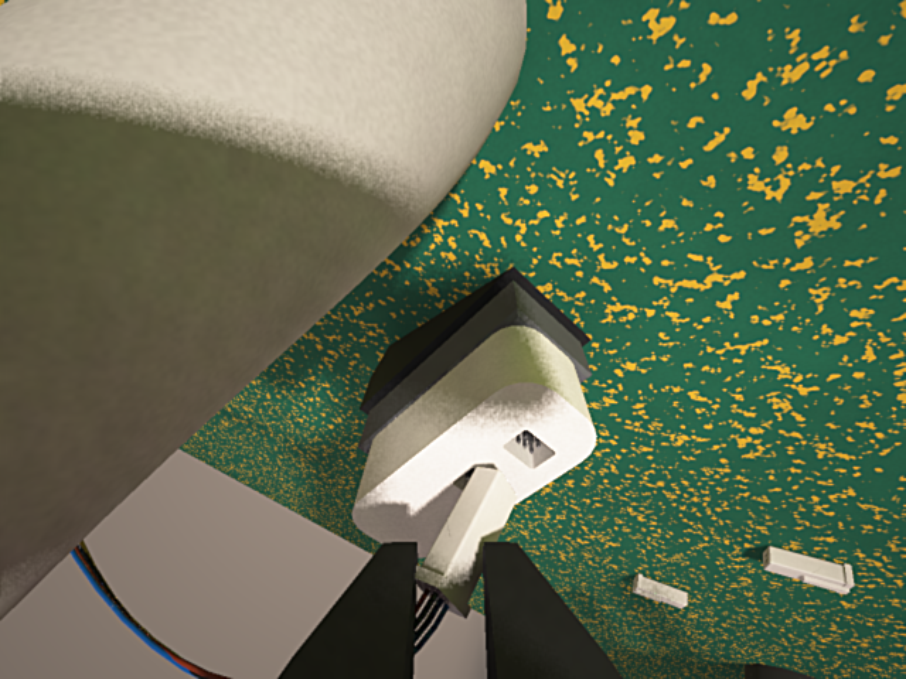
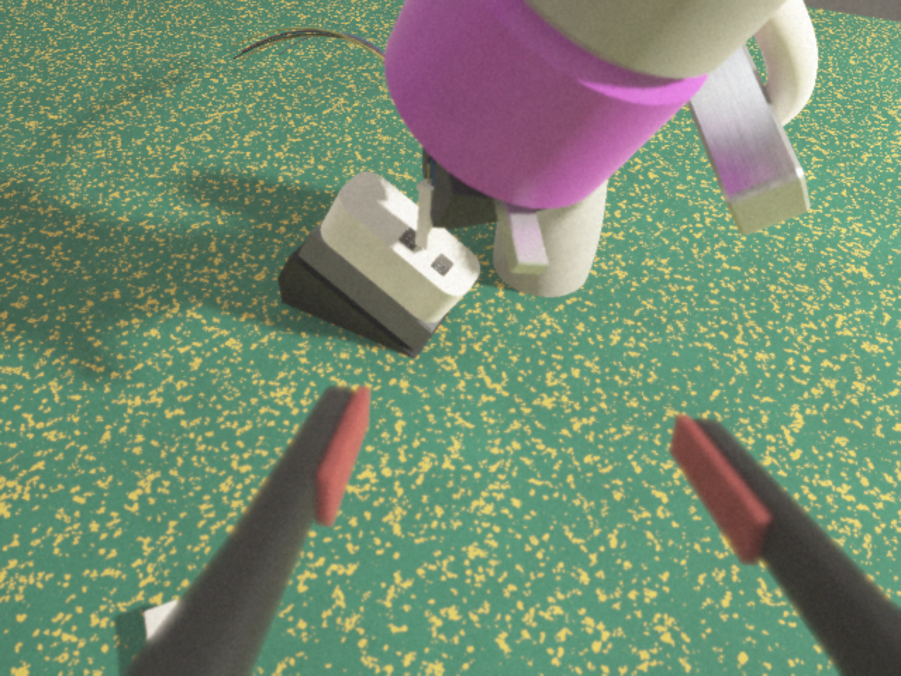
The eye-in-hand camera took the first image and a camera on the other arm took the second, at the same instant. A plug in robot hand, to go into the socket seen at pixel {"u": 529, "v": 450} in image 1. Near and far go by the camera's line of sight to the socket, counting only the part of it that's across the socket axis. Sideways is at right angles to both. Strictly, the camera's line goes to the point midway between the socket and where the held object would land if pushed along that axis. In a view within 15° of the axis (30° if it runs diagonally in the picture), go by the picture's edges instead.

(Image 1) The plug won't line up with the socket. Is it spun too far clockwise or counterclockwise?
It's spun 20° too far clockwise.

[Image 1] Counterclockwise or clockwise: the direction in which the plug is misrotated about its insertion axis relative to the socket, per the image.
clockwise

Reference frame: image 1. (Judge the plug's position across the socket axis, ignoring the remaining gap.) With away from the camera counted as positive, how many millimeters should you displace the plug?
-5.1 mm

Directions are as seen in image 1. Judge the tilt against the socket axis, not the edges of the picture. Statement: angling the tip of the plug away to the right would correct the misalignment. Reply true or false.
false

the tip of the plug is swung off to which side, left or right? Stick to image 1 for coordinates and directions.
right

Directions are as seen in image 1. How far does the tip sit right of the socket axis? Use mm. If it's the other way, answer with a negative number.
-7.2

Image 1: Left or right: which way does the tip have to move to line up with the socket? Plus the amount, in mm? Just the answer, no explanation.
right, 7.2 mm

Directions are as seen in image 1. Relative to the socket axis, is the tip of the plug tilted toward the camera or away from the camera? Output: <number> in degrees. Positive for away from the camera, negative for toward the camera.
-13

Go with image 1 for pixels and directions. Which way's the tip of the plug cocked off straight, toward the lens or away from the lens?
Toward

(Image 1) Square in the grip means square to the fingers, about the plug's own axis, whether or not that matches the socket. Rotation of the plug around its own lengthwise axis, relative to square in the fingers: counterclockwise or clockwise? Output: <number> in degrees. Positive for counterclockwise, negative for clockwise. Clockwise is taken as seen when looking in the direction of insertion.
33

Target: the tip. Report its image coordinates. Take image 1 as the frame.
[497, 481]

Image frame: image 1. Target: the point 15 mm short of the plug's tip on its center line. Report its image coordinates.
[463, 546]

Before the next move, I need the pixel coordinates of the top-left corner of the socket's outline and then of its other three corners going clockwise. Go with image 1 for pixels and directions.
[501, 446], [526, 428], [557, 453], [532, 470]

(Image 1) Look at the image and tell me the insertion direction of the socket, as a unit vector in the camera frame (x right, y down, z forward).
[0.06, -0.49, 0.87]

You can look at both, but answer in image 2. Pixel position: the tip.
[429, 244]

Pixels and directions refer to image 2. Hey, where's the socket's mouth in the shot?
[442, 264]

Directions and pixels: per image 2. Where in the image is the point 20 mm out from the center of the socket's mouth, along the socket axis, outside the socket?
[467, 235]

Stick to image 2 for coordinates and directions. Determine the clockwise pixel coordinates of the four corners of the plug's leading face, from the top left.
[414, 244], [431, 237], [443, 243], [426, 251]

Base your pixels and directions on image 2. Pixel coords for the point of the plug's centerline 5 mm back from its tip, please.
[430, 232]

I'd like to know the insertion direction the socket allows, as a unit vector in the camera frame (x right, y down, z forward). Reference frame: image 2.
[-0.45, 0.46, 0.76]

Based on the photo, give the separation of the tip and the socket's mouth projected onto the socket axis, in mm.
3.2 mm

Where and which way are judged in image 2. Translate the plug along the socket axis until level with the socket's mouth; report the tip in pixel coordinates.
[425, 248]

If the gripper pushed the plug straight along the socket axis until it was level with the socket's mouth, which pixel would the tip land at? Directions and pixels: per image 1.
[497, 469]
